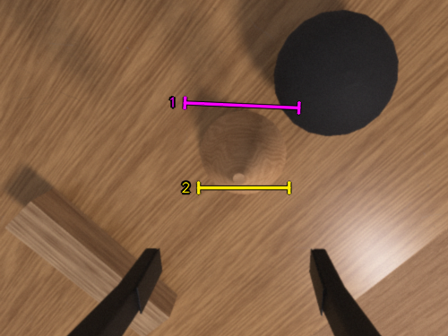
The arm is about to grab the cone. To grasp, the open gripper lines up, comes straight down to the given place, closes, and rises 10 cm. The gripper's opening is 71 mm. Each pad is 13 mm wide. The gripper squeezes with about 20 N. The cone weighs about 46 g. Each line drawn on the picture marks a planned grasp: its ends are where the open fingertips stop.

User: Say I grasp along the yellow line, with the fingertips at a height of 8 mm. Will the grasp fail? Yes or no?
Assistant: Yes
